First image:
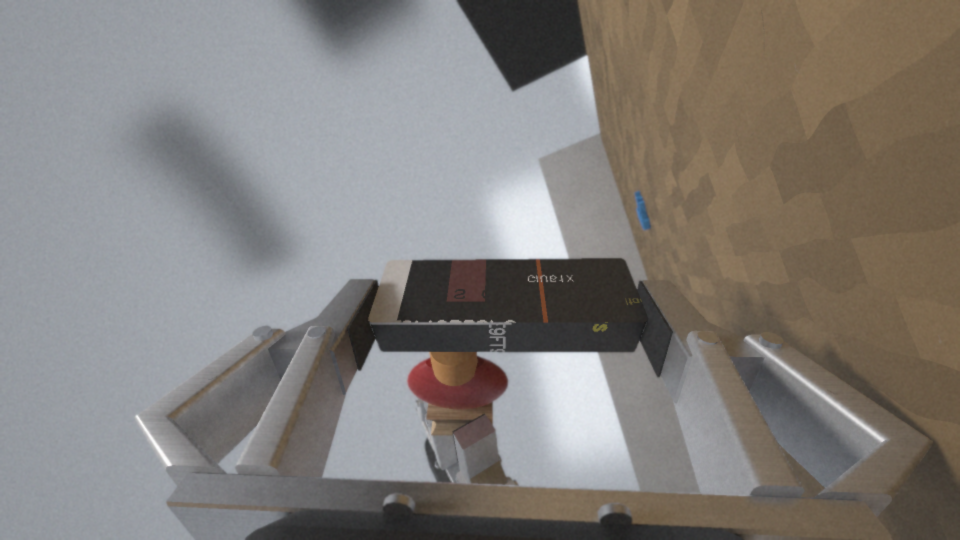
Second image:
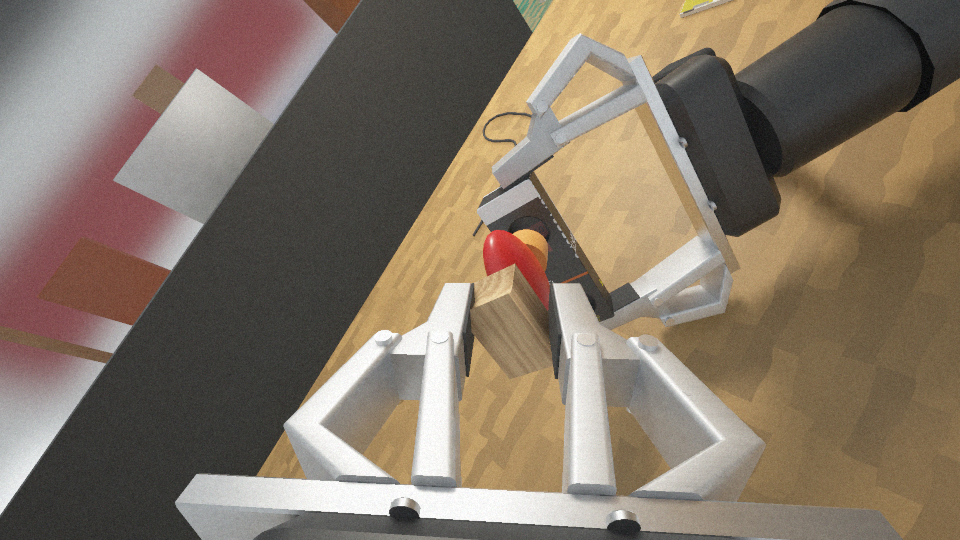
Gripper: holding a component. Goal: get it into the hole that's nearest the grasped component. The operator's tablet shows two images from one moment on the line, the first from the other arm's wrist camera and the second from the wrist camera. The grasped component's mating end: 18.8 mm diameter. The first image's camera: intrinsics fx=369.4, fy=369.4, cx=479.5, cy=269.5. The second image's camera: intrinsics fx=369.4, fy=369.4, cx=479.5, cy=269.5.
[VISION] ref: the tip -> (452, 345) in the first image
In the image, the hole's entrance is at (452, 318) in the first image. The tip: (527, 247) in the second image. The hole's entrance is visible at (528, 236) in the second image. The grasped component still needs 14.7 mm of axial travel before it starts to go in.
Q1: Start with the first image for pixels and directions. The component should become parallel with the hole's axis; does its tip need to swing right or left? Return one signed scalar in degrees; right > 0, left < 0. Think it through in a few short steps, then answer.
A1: Tip at (452, 345)
50 mm back along its center line: (461, 407)
If it were straight, that would be at (461, 407)
The difference has a component of 0.3 px left
At about 2.07 px/mm, that's 0.3 / 2.07 = 0.1 mm
Its back end leans asin(0.1 / 50) = 0° that way
Answer: 0

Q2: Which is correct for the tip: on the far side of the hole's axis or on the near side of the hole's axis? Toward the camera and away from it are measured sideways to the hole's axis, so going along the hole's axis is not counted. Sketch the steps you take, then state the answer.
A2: The first image: tip at (452, 345), hole at (452, 318)
The second image: tip at (527, 247), hole at (528, 236)
Let g be the gap along the axis, d the offset away from the first image's camera, and s the offset to the right in the first image
s ≈ -1.4 mm
In the first image it looks 10.4 mm out along the axis: 0.65 g - 0.76 d - 0.01 s = 10.4
In the second image it looks 5.2 mm out along the axis: 0.46 g + 0.43 d + 0.78 s = 5.2
Solving: g = 14.7 mm, d = -1.1 mm
Answer: Near side

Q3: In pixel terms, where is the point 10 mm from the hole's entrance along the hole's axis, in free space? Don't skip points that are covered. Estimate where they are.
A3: (454, 335)

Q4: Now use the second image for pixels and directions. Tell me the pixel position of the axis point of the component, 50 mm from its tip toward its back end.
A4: (513, 318)

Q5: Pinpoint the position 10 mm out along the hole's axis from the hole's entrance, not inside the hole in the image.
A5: (526, 245)

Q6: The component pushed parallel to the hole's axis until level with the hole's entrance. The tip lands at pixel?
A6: (529, 232)

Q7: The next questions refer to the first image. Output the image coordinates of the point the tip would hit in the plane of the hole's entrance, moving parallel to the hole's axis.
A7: (448, 321)
